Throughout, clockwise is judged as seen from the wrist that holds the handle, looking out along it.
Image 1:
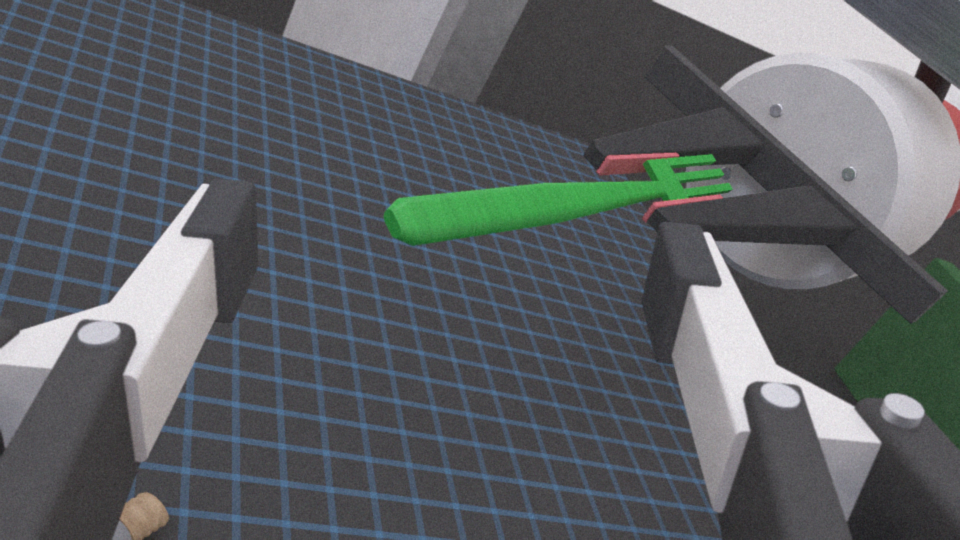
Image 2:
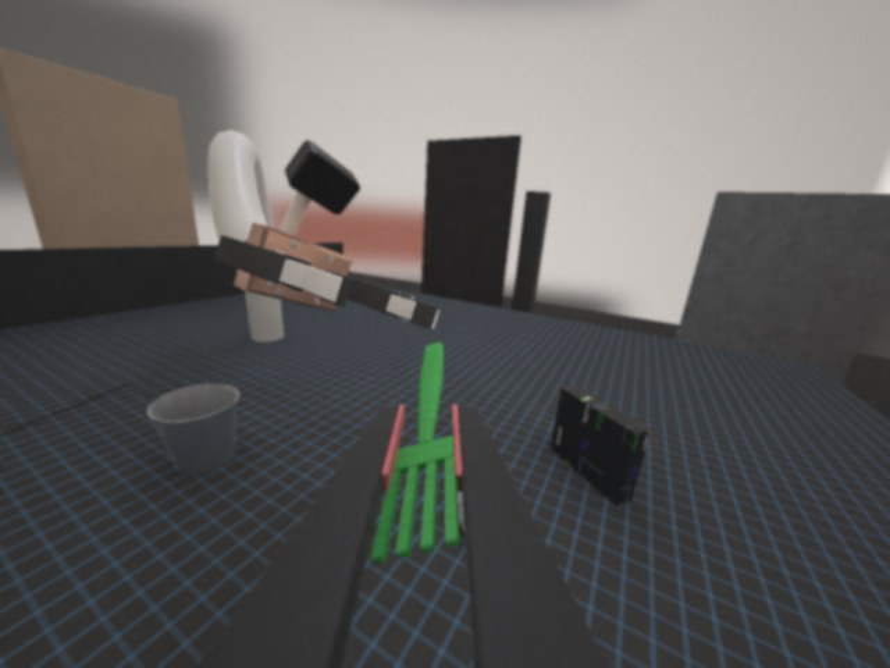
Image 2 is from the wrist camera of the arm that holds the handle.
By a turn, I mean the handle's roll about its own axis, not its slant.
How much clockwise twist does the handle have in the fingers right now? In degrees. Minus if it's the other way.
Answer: -16
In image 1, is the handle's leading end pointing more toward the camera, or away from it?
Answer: toward
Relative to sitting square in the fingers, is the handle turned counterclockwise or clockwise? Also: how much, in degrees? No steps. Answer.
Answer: counterclockwise, 16°
